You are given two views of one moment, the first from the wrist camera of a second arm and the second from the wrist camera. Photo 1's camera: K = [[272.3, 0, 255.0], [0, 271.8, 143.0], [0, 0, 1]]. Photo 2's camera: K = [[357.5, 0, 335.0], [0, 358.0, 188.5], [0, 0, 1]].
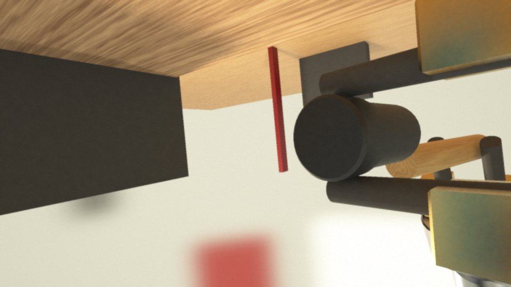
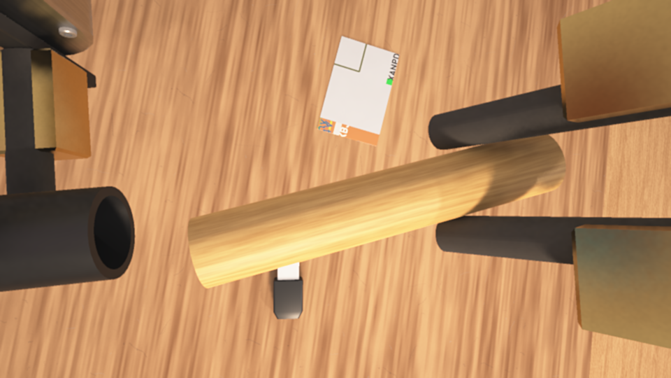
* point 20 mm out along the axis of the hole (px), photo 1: [405, 132]
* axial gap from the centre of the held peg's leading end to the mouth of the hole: 28 mm
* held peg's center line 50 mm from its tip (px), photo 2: [384, 203]
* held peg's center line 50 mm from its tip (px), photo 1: [444, 153]
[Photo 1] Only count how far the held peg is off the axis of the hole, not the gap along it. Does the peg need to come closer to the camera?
Yes.
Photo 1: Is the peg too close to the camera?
No.
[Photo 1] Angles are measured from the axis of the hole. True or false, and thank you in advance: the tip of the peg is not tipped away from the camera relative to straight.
False
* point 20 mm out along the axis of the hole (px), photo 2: [185, 225]
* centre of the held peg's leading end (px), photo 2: [200, 252]
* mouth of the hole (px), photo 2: [114, 232]
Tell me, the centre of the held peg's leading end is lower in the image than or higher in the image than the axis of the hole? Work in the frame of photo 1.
lower
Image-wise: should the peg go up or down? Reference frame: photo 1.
Up
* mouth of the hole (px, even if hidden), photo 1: [388, 133]
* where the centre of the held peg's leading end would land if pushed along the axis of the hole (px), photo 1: [376, 169]
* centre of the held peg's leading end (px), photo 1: [400, 163]
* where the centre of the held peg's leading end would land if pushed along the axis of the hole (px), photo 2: [81, 265]
